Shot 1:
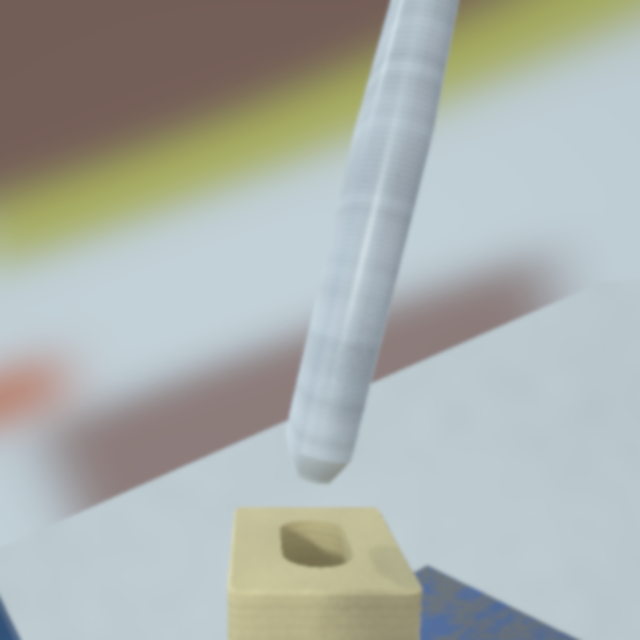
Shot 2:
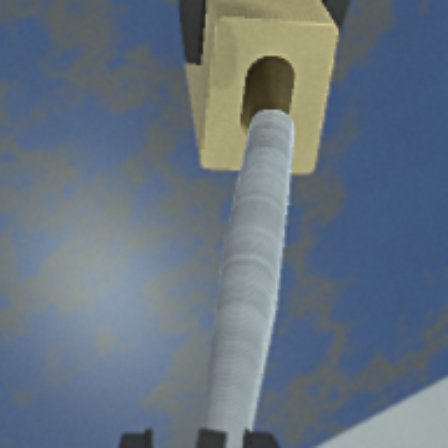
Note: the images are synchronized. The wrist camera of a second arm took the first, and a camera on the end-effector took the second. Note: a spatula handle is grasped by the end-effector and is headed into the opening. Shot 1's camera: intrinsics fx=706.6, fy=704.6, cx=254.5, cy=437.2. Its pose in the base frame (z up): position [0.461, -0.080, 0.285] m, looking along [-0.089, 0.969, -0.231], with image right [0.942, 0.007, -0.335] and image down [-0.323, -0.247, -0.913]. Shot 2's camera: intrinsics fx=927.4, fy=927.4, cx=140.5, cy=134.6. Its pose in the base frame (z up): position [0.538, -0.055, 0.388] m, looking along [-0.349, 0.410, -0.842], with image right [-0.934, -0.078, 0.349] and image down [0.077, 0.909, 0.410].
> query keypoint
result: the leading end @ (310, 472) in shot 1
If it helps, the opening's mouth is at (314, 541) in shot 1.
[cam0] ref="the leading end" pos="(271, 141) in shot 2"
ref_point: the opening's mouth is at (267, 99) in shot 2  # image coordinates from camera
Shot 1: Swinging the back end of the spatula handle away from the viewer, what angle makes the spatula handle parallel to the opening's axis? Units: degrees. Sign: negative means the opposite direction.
-1
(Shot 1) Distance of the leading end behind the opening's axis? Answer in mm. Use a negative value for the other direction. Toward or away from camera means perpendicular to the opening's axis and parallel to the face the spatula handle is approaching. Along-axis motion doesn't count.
5
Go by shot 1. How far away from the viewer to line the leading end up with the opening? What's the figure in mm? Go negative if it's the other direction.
-5
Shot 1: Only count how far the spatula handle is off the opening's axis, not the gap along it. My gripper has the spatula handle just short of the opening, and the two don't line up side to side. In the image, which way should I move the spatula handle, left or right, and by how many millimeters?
Right, 1 mm
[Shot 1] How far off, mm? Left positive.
1 mm
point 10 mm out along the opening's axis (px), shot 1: (316, 469)
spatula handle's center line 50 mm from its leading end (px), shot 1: (401, 91)
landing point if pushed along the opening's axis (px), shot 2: (265, 122)
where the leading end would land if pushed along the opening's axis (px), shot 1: (309, 529)
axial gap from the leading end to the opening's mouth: 8 mm
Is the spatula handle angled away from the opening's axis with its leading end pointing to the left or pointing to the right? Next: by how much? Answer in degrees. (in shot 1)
left, 12°
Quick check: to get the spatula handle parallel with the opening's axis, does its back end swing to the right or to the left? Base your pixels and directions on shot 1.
left
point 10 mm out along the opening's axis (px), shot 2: (274, 122)
